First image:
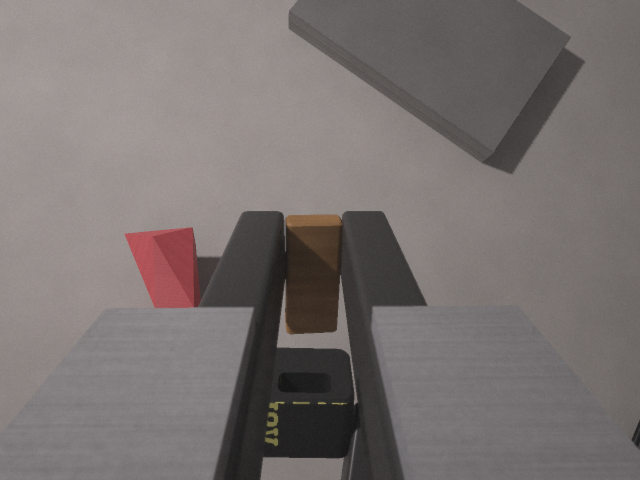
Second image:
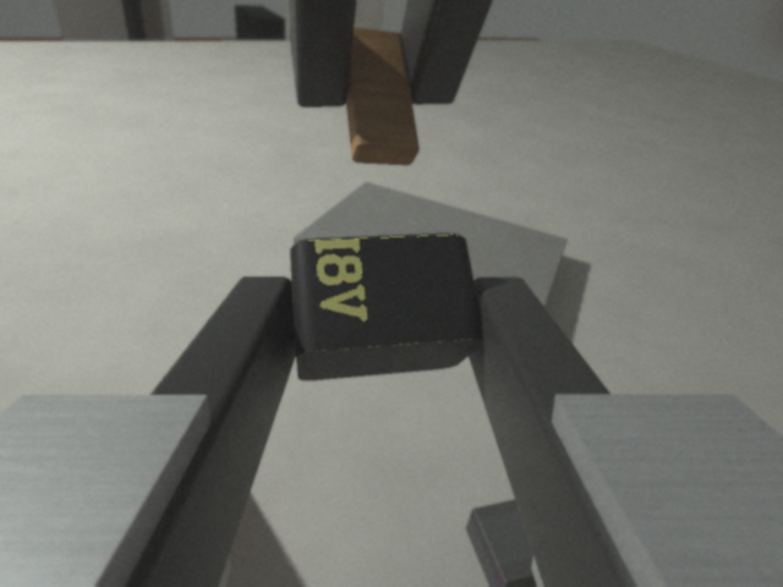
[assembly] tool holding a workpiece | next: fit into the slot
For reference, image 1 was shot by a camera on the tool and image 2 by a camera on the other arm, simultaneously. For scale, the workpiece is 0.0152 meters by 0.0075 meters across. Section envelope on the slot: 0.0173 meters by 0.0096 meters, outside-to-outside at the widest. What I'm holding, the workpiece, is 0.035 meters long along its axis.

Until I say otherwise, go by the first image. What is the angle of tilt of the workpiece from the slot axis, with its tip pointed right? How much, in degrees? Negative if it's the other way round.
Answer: 0

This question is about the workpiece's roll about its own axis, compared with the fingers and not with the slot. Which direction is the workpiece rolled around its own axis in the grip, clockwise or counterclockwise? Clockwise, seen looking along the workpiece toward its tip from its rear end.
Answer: counterclockwise

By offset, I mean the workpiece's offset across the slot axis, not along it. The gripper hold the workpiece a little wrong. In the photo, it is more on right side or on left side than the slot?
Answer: Right side

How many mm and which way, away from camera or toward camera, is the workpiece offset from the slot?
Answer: 2 mm toward the camera.

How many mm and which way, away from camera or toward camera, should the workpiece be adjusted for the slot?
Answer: 2 mm away from the camera.

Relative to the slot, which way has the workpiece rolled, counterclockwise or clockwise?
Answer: counterclockwise

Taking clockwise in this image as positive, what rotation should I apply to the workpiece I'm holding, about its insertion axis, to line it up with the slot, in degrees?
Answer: +7°
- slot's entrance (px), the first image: [304, 382]
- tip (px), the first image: [310, 327]
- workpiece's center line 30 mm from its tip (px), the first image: [313, 235]
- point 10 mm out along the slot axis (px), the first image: [305, 357]
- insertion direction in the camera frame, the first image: [-0.04, 0.93, 0.37]
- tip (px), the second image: [386, 157]
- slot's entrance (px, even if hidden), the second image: [390, 249]
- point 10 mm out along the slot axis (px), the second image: [385, 210]
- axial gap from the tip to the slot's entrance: 23 mm
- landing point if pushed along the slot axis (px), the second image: [398, 244]
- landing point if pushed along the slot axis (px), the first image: [308, 387]
